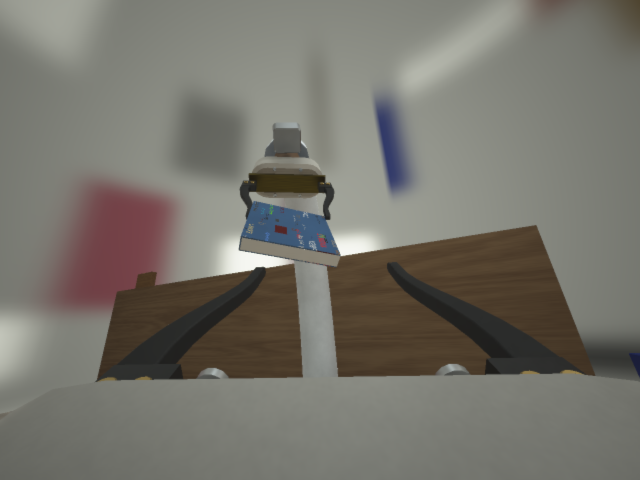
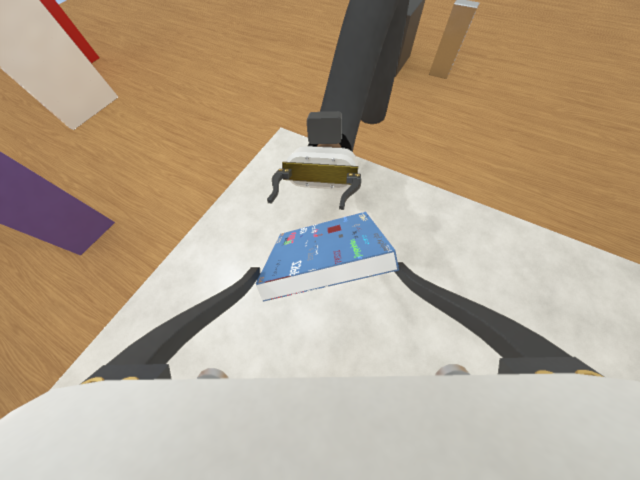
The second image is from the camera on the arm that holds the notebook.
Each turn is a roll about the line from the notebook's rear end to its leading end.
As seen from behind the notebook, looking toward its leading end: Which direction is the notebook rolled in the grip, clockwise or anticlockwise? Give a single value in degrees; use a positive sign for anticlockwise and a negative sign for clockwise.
12.7
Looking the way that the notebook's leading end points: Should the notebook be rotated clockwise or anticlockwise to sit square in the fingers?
clockwise
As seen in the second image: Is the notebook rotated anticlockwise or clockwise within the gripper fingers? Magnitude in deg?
anticlockwise, 12.7°
